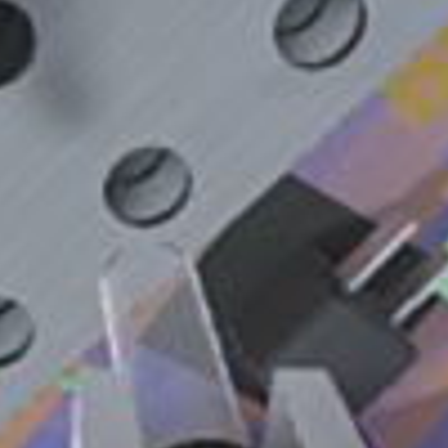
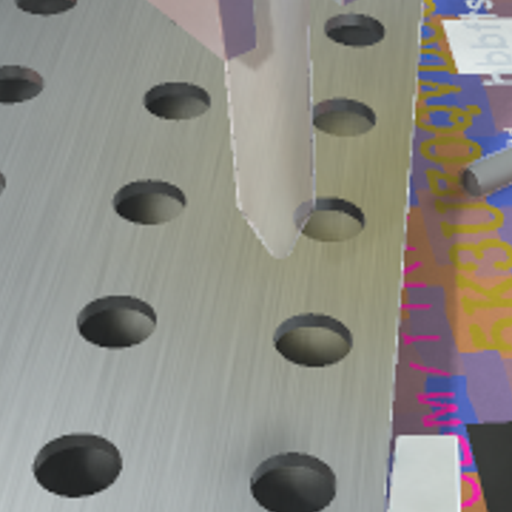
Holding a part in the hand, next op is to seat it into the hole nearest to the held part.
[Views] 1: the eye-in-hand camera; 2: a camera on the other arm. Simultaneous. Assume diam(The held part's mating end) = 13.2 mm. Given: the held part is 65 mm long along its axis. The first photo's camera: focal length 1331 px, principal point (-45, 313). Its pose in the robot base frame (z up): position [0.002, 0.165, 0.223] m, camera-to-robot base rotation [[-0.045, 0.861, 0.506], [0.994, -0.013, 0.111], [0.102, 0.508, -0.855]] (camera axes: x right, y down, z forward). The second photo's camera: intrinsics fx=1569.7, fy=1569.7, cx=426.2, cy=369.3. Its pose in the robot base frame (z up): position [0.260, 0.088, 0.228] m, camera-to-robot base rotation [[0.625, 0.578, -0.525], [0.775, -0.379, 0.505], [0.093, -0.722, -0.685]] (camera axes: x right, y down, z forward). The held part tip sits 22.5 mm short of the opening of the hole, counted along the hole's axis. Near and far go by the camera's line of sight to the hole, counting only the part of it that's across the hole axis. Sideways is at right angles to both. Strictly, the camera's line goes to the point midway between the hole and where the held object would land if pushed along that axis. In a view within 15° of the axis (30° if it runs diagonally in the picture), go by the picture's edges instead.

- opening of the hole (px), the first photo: (147, 187)
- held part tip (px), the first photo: (138, 242)
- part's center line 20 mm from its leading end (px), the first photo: (155, 313)
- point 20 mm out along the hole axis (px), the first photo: (178, 245)
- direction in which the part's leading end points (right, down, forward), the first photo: [0.00, -0.52, 0.85]
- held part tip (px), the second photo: (280, 252)
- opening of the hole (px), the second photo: (313, 339)
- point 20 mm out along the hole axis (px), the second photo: (318, 255)
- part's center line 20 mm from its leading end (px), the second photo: (274, 163)
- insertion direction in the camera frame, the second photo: [-0.09, 0.72, 0.69]
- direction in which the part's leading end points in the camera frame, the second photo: [-0.02, 0.67, 0.74]
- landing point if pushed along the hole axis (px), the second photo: (276, 347)
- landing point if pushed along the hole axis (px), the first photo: (107, 176)
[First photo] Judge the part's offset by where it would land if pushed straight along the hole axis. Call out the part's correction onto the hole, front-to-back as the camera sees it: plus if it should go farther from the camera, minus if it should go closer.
+5.1 mm
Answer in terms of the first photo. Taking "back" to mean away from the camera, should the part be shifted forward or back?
back
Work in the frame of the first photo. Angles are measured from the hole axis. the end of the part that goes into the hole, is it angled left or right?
right
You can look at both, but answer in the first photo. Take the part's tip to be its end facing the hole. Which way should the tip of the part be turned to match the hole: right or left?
Left
